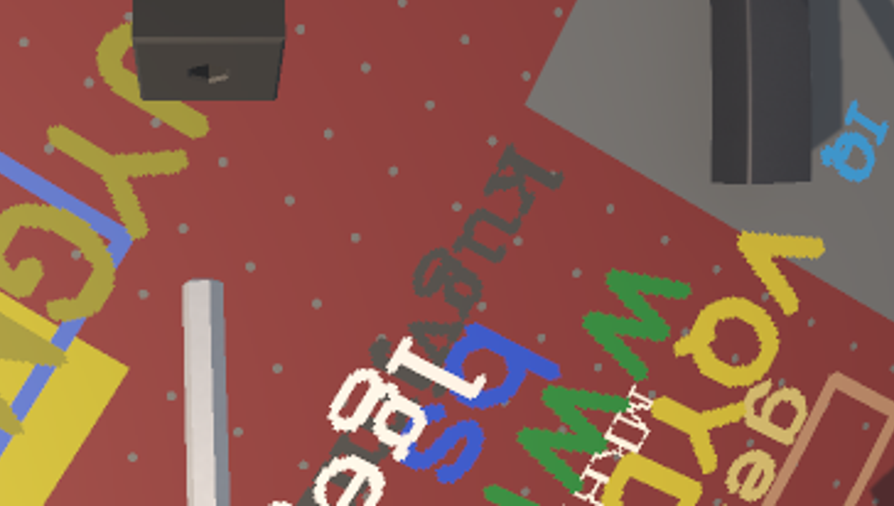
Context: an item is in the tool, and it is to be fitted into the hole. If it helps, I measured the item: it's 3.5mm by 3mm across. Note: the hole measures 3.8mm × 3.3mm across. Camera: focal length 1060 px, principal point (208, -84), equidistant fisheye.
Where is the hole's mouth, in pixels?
(208, 73)
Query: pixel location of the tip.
(202, 282)
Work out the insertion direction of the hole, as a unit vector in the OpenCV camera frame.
[0.00, -0.84, 0.54]
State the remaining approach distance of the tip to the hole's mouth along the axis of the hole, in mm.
21 mm
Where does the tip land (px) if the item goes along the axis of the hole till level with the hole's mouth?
(203, 58)
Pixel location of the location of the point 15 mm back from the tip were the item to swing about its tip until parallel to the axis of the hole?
(202, 454)
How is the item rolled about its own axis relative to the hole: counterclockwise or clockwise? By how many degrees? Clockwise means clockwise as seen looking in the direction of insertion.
Can't tell exactly from this view: somewhere between 43° clockwise and 15° clockwise. I'd look again from closer, or from another side.
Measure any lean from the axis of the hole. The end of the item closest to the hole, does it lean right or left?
It leans left.
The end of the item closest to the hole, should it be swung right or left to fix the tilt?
It should be swung right.
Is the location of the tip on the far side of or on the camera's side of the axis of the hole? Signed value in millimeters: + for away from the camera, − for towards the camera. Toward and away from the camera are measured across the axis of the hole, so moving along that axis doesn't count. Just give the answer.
-4
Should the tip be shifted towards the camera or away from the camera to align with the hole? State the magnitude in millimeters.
Away, 4 mm
